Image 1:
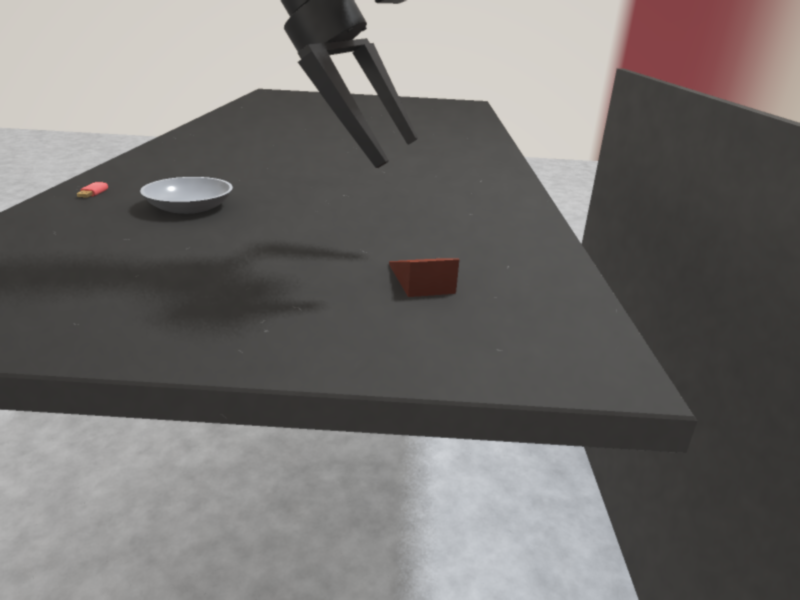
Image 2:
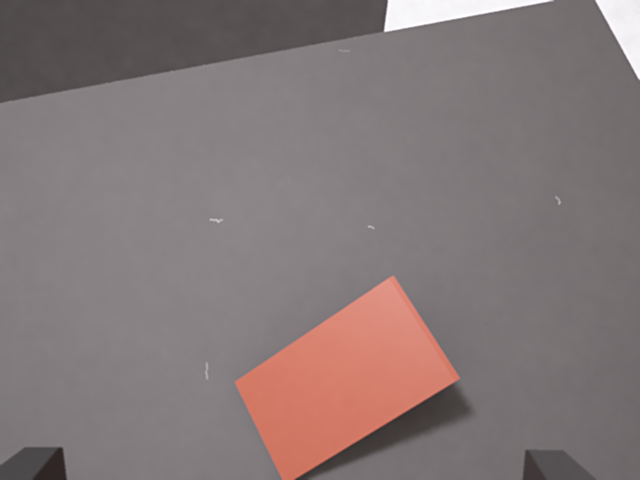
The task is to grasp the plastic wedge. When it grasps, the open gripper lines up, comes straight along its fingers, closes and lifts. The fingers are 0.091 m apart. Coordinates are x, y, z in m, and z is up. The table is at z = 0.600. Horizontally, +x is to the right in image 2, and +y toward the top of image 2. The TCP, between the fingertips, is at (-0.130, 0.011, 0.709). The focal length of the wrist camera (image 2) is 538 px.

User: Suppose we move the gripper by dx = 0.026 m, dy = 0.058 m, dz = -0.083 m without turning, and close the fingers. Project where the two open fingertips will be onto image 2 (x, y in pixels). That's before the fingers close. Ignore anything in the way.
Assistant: (257, 298) and (497, 299)

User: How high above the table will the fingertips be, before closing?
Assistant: 0.026 m

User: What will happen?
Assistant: It slips out of the fingers as they lift.

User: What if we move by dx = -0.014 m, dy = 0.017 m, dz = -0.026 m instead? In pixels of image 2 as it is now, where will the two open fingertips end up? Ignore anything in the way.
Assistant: (67, 391) and (423, 392)

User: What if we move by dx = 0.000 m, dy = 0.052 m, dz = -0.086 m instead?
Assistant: (190, 317) and (428, 317)
